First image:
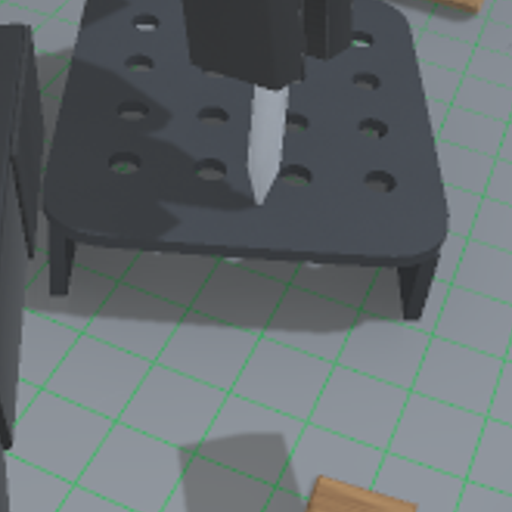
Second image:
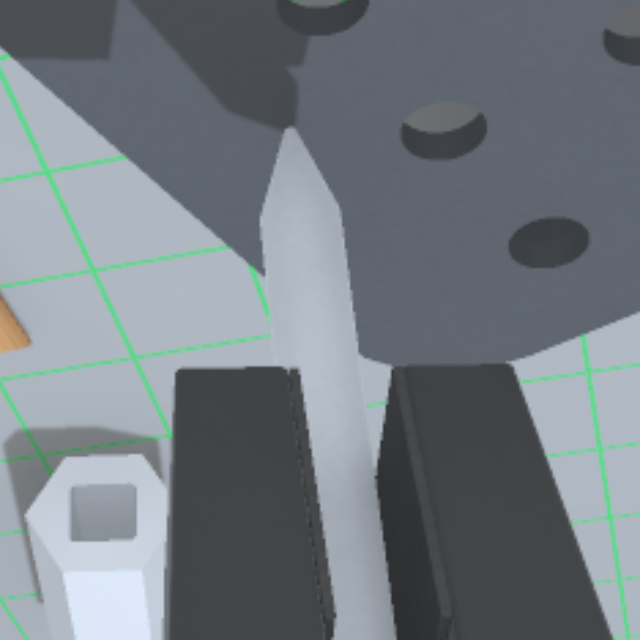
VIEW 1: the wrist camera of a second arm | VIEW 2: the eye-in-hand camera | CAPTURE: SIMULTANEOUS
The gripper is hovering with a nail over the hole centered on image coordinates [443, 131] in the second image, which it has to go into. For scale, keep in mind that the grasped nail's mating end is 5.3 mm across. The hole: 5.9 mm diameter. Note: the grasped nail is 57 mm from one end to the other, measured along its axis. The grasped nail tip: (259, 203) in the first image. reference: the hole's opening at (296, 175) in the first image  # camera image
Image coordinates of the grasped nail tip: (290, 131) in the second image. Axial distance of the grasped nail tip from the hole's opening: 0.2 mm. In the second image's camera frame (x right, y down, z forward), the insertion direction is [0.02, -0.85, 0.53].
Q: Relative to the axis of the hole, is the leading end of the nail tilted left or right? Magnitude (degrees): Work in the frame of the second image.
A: left, 3 degrees

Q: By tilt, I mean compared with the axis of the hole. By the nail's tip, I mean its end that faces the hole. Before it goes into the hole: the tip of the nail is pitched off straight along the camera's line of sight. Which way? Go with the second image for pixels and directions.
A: Away from the lens

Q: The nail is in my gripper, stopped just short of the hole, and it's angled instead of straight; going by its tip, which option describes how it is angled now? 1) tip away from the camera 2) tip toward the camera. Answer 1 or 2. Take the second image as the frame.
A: 1

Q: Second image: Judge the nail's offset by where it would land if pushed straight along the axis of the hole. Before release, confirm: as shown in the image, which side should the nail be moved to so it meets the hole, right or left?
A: Right

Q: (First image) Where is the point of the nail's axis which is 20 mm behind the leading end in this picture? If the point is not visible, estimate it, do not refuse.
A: (269, 105)

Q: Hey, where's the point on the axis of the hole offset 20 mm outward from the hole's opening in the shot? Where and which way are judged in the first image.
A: (310, 83)

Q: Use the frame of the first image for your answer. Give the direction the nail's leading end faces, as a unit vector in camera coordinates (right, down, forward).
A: [-0.04, 0.83, 0.55]

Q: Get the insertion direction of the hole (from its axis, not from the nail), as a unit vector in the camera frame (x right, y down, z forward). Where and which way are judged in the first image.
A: [-0.06, 0.80, 0.60]

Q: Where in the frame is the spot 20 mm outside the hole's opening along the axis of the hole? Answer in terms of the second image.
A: (468, 370)

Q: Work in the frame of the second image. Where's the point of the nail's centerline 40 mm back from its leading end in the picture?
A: (348, 634)

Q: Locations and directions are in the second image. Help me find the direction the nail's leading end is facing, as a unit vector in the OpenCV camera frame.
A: [-0.02, -0.82, 0.57]

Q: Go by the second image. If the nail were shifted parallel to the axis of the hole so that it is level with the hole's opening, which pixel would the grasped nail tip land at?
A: (290, 129)

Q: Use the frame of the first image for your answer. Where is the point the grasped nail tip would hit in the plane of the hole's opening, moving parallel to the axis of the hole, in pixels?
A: (259, 204)

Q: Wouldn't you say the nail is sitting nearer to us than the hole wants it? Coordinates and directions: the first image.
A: Yes

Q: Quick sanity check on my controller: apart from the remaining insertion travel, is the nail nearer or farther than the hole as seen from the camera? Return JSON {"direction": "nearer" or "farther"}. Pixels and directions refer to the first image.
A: {"direction": "nearer"}
